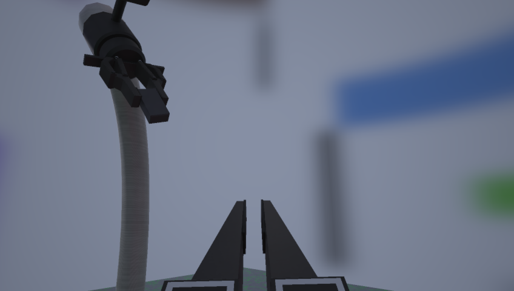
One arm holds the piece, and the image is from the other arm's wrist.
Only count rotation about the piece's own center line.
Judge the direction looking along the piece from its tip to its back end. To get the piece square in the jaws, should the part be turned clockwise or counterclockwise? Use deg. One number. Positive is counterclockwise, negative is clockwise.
-10
